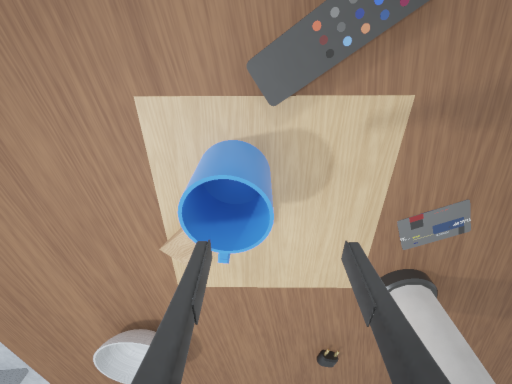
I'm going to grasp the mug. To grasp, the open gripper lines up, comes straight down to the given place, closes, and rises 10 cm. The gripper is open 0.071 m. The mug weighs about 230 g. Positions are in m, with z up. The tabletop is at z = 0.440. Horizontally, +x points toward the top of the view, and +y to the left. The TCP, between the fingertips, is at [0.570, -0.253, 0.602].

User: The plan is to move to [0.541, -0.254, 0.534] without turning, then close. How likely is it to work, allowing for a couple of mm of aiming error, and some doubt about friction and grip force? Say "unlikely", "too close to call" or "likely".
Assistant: unlikely

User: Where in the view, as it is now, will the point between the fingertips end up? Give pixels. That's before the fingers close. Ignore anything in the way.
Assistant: [270, 217]
